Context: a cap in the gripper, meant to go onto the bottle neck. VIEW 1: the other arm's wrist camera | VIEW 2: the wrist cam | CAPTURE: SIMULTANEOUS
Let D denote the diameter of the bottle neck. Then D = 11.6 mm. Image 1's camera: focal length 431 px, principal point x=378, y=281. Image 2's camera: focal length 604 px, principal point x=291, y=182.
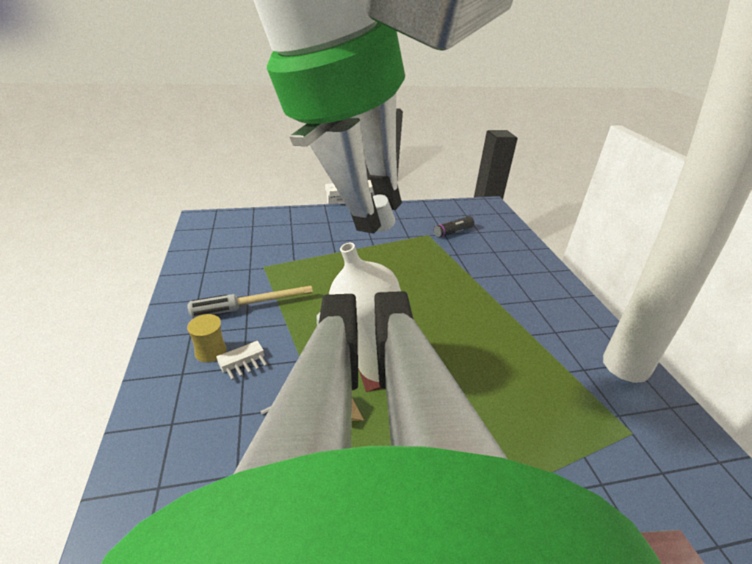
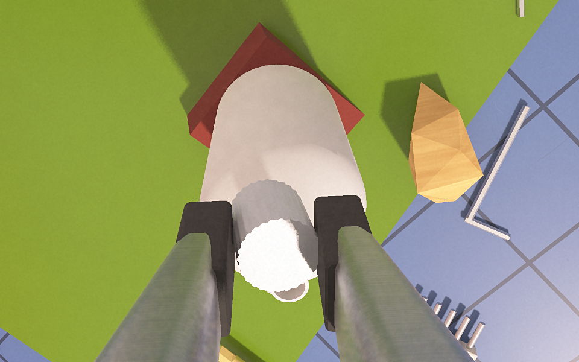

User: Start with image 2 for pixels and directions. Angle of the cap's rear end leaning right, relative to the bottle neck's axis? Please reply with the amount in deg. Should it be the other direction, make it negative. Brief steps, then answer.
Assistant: Leading end at x=266, y=213
10 mm back along its center line: x=273, y=235
If it were straight, that would be at x=266, y=235
The difference has a component of 6.4 px right
At about 4.67 px/mm, that's 6.4 / 4.67 = 1.4 mm
Its rear end leans asin(1.4 / 10) = 8° that way, so its leading end points left
Final answer: +8
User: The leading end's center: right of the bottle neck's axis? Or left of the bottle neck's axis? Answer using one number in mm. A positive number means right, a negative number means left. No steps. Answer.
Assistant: -4.9
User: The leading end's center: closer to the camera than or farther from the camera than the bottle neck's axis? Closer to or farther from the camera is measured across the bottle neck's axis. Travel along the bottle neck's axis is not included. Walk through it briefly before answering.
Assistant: Image 2: leading end at x=266, y=213, bottle neck at x=289, y=286
Image 1: leading end at x=383, y=223, bottle neck at x=347, y=247
Let g be the gap along the axis, d the offset away from image 2's camera, and s the offset to the right in image 2
s ≈ -4.9 mm
In image 2 it looks -16.9 mm out along the axis: 0.58 g + 0.81 d + 0.02 s = -16.9
In image 1 it looks 6.9 mm out along the axis: 0.83 g + 0.41 d - 0.38 s = 6.9
Solving: g = 25.2 mm, d = -38.8 mm
Final answer: Closer
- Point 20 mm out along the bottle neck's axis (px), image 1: x=339, y=226
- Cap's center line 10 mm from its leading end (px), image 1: x=379, y=212
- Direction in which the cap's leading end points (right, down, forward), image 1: [0.31, 0.63, 0.71]
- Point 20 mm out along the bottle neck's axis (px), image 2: x=292, y=331
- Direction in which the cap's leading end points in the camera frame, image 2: [-0.18, -0.42, 0.89]
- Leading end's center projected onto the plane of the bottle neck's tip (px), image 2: x=265, y=167
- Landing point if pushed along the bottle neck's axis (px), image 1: x=391, y=251
